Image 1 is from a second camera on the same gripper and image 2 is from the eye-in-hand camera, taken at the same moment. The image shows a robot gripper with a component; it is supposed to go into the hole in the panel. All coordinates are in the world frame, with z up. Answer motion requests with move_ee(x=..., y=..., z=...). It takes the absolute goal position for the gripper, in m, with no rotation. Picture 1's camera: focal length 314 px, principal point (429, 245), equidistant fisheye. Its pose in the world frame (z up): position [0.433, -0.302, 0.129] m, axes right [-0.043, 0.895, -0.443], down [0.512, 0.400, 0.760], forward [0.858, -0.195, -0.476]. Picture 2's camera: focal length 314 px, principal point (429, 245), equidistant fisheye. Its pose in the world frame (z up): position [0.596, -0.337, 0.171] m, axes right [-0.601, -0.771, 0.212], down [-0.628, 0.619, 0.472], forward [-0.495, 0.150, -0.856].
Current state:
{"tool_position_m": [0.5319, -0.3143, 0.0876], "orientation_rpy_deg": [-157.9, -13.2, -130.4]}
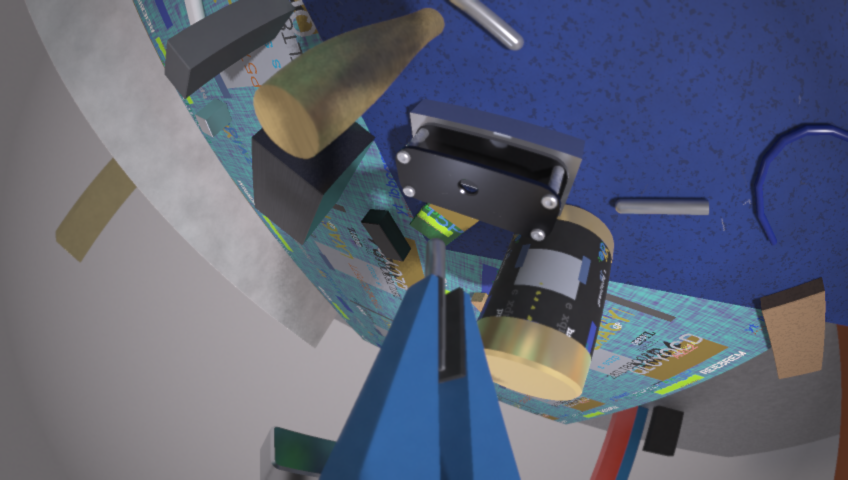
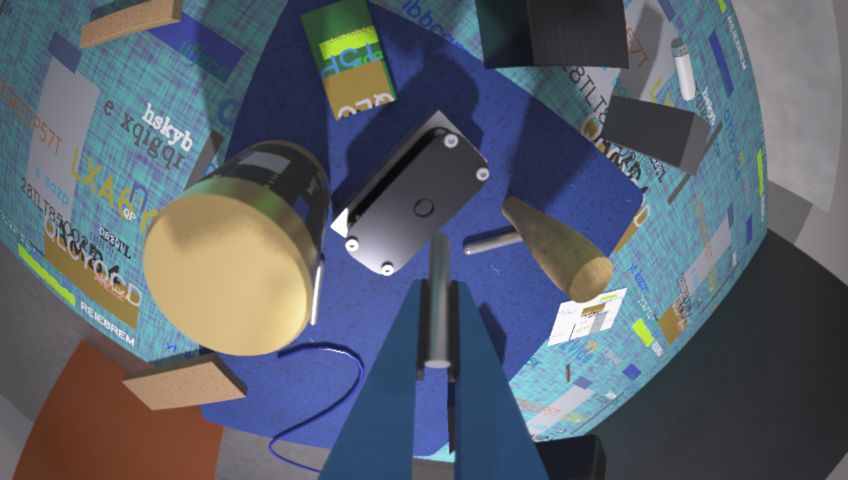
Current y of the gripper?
-0.3143
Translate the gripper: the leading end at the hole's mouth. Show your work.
Now at [0.5319, -0.3143, 0.0876]
Move by [-0.0011, 0.0010, -0.0304]
x: 0.5319 - 0.0011 = 0.5308
y: -0.3143 + 0.0010 = -0.3133
z: 0.0876 - 0.0304 = 0.0572
Final answer: move_ee(x=0.5308, y=-0.3133, z=0.0572)
